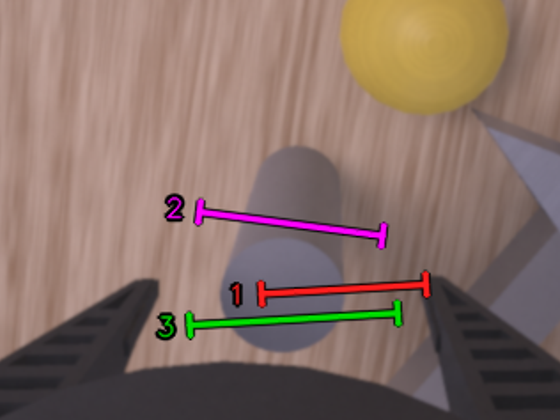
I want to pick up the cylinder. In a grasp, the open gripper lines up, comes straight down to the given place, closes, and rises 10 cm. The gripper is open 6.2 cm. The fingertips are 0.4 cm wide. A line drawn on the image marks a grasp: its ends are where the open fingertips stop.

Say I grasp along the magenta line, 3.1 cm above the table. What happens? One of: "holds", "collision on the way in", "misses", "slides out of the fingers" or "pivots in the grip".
holds
